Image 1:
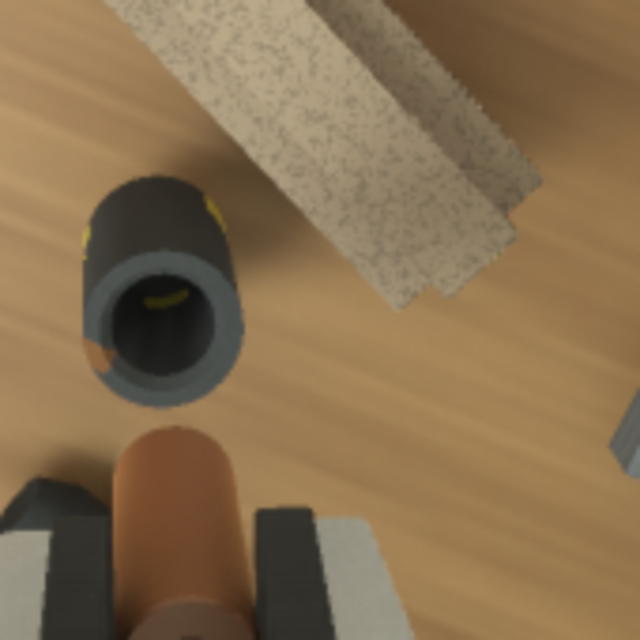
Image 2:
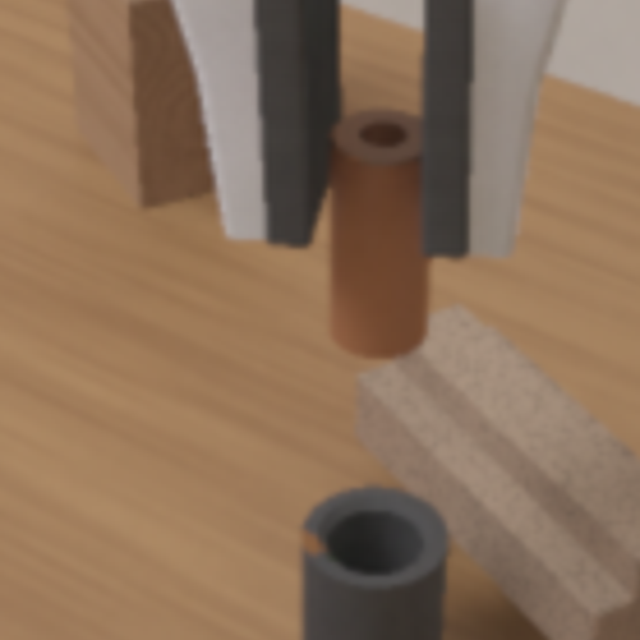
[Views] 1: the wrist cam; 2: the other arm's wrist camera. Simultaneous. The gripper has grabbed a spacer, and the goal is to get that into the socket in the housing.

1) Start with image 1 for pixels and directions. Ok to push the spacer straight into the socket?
Yes. It's lined up and straight, so slide it straight in.
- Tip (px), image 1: (173, 485)
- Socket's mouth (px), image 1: (163, 329)
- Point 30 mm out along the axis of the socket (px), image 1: (174, 454)
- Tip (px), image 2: (378, 329)
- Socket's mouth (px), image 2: (375, 535)
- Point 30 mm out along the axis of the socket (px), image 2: (380, 366)
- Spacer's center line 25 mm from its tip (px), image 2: (383, 162)
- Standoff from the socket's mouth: 3.6 cm
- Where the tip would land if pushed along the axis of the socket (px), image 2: (372, 534)
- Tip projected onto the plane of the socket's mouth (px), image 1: (160, 329)
